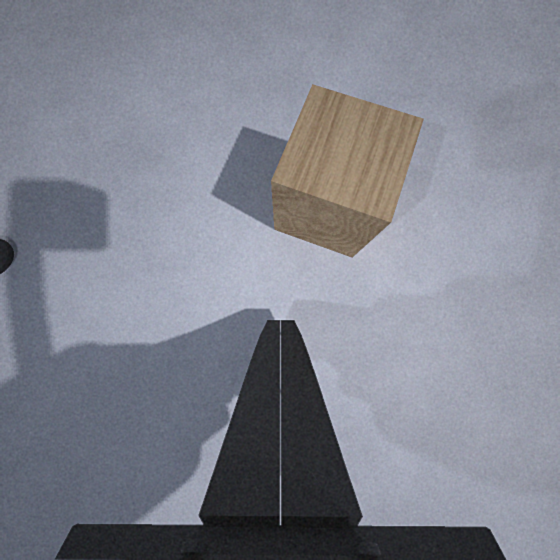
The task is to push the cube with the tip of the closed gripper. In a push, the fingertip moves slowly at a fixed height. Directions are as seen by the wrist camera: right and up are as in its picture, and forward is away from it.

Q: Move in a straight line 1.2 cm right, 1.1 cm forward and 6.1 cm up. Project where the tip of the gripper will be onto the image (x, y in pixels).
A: (301, 217)

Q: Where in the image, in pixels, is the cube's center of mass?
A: (335, 184)

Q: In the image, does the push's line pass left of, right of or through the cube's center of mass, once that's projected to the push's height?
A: Left of it

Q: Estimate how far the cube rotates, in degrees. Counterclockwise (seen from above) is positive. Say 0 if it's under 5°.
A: -10

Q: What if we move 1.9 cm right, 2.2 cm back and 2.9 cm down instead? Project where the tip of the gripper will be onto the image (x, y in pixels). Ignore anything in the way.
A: (325, 407)

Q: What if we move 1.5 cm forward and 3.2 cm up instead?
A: (280, 269)
